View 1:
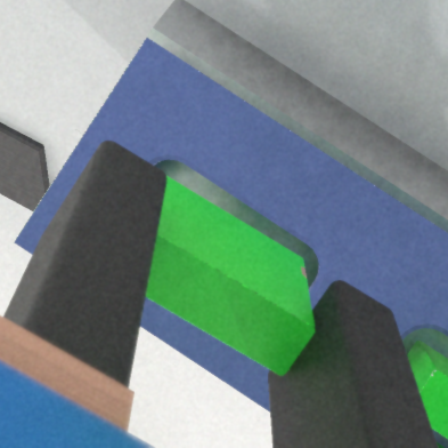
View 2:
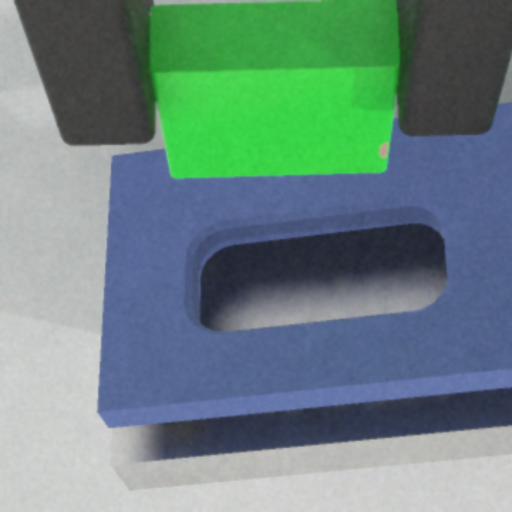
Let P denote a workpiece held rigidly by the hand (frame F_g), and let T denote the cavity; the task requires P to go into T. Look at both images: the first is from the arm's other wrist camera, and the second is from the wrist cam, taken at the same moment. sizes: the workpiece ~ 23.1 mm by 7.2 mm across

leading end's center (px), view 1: [218, 237]
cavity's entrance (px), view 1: [218, 245]
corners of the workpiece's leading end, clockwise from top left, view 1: [158, 170], [305, 259], [276, 301], [129, 214]
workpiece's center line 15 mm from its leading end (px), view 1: [216, 281]
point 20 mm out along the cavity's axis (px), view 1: [208, 261]
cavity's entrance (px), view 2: [316, 264]
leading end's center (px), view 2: [277, 145]
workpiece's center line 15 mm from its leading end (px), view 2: [275, 71]
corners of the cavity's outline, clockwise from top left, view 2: [192, 229], [440, 198], [448, 303], [189, 332]
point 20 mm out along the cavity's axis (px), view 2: [282, 161]
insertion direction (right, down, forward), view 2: [0.18, 0.44, 0.88]
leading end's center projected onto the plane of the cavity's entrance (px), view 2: [309, 242]
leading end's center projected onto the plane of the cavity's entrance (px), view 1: [226, 224]
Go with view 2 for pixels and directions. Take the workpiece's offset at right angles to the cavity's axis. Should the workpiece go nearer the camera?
Yes
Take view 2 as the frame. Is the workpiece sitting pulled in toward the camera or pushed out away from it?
Pushed out away from the camera, 3.3 mm.
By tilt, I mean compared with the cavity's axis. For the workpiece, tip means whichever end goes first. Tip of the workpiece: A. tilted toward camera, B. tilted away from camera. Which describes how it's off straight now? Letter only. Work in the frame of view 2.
B
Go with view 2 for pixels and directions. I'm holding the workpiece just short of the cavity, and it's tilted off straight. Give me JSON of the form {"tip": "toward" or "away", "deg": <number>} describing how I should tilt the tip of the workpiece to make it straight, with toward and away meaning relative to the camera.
{"tip": "toward", "deg": 13}
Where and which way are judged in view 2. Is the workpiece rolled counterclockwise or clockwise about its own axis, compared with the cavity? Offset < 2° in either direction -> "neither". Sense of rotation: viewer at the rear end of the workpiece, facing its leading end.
neither
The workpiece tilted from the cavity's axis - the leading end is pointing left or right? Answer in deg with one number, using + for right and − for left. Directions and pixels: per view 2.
-8
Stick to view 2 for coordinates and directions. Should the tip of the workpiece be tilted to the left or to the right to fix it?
The tip should be tilted to the right.
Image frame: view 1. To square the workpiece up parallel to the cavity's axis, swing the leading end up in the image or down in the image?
down
